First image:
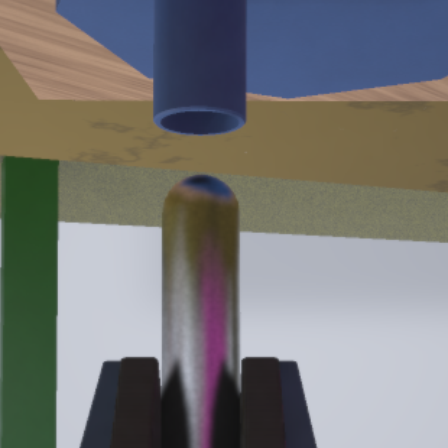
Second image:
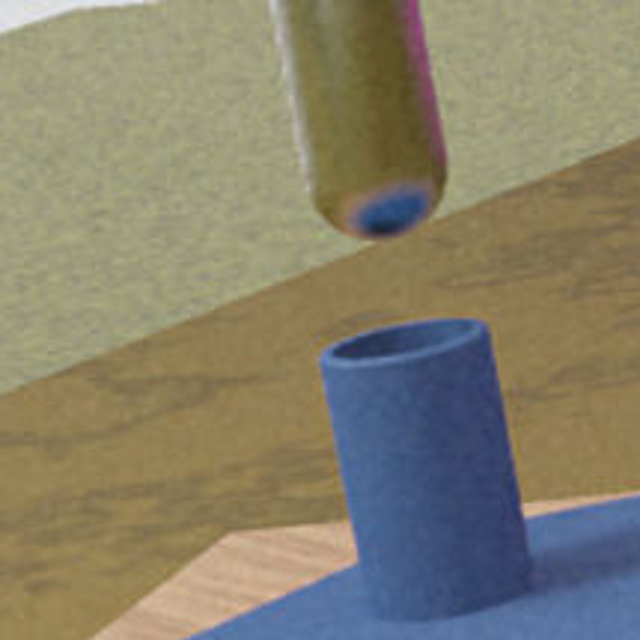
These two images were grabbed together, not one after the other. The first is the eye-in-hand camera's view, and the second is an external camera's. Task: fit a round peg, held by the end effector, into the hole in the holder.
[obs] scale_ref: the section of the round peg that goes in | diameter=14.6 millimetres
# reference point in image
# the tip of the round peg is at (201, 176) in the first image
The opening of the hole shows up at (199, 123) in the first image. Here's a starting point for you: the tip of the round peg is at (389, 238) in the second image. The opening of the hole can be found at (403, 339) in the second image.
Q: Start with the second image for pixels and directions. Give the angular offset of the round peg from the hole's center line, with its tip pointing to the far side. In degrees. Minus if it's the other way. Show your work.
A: If it were straight, the round peg would be seen about 80° from end-on
It's seen about 80° from end-on
Its rear end leans 80 - 80 = 0°
Answer: 0
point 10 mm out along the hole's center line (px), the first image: (199, 175)
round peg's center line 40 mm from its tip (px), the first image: (200, 390)
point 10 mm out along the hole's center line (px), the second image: (384, 243)
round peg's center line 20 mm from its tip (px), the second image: (352, 42)
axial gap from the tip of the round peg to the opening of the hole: 10.3 mm
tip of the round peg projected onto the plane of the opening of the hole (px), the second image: (408, 337)
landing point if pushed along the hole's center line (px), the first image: (201, 121)
